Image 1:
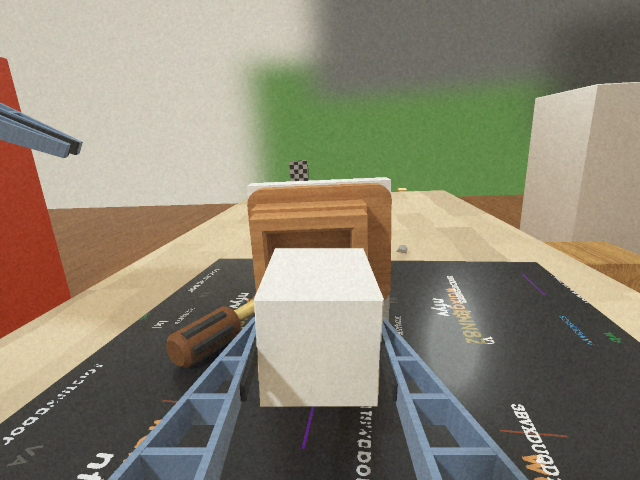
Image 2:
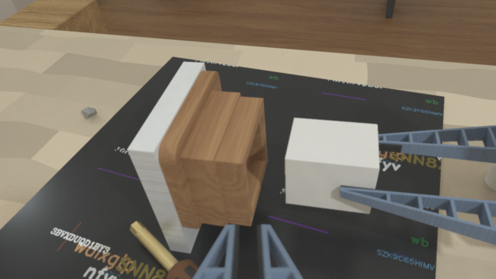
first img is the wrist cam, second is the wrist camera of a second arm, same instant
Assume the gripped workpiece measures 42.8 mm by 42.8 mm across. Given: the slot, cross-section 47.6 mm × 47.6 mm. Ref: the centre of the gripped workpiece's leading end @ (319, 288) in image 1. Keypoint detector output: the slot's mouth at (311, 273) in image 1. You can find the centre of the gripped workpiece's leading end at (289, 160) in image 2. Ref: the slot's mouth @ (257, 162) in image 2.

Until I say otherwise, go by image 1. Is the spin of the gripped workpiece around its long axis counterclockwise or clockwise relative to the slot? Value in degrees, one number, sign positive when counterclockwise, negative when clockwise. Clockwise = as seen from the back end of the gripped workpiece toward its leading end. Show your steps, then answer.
Across its leading end, its midline runs from (276, 288) to (361, 288)
Matched to the slot, that would run from (277, 290) to (361, 286)
So it's rolled about 3° clockwise
So: -3

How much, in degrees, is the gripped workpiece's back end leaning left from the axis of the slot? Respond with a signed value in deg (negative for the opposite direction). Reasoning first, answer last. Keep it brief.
Leading end at (319, 288)
50 mm back along its center line: (318, 344)
If it were straight, that would be at (318, 344)
The difference has a component of 0.0 px left
At about 2.73 px/mm, that's 0.0 / 2.73 = 0.0 mm
Its back end leans asin(0.0 / 50) = 0° that way
So: 0

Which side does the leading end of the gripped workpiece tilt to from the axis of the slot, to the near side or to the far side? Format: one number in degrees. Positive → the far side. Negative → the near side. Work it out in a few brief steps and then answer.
Leading end at (319, 288)
50 mm back along its center line: (318, 344)
If it were straight, that would be at (318, 344)
The difference has a component of 0.0 px to the far side
At about 2.4 px/mm, that's 0.0 / 2.4 = 0.0 mm
Its back end leans asin(0.0 / 50) = 0° that way
So: 0
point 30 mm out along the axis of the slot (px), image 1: (309, 295)
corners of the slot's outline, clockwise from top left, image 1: (265, 234), (351, 230), (353, 309), (272, 312)
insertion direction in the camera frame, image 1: [0.00, -0.28, 0.96]
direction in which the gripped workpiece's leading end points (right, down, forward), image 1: [0.00, -0.28, 0.96]
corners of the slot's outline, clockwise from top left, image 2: (261, 115), (265, 161), (252, 209), (246, 163)
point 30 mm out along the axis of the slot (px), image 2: (299, 166)
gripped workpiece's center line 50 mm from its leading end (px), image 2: (363, 167)
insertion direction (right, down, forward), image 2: [-0.97, -0.09, 0.22]
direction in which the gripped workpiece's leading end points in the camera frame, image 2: [-0.97, -0.09, 0.22]
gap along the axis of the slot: 22.5 mm
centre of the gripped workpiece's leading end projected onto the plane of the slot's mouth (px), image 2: (258, 156)
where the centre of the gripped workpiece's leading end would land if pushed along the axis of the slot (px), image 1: (319, 272)

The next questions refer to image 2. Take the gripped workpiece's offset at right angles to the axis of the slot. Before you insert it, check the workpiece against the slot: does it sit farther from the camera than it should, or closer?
Farther

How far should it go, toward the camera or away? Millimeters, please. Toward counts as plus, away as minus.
+2.9 mm
